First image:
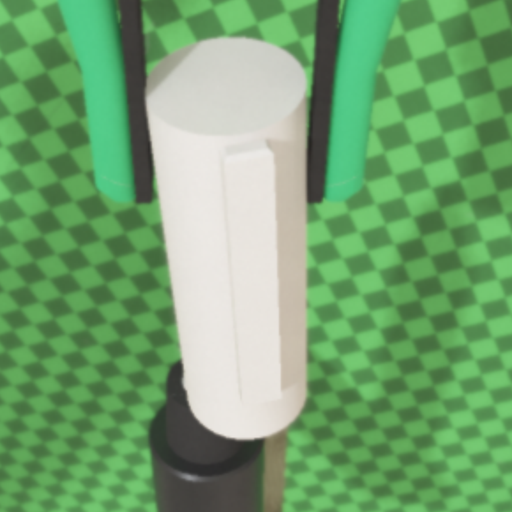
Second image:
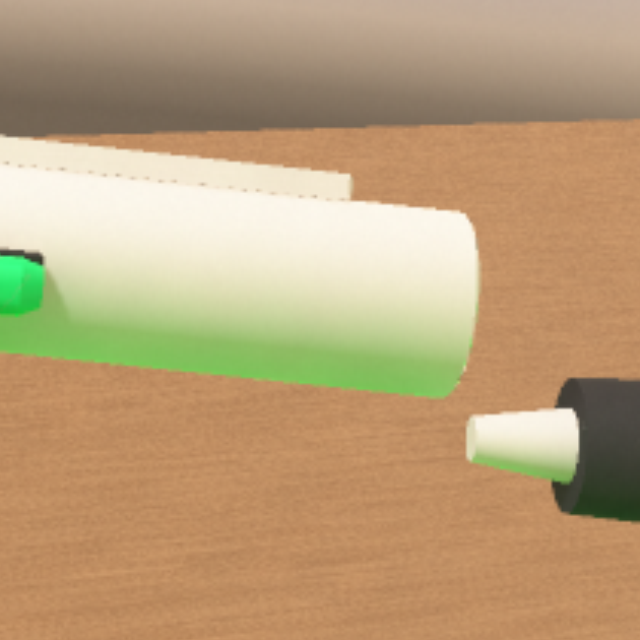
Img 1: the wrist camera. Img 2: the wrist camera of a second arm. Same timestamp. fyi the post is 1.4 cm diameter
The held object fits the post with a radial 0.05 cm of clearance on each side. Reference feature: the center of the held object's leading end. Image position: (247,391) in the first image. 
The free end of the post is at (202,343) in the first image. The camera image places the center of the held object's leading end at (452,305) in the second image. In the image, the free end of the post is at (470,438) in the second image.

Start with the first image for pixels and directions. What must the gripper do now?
Swing the held object's back end 3° to the right and 3° further from the camera, pivoting on its leading end. Shift the held object 7 mm to the left and 11 mm further from the camera. Then push it straight on.
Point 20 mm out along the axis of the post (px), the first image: (198,249)
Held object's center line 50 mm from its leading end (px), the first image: (227,123)
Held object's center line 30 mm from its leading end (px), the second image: (140,271)
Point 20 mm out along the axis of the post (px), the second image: (255,423)
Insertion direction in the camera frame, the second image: [1.00, 0.07, 0.00]
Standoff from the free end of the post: 1 mm
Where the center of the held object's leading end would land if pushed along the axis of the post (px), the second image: (467,306)
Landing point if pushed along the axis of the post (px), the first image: (247,397)
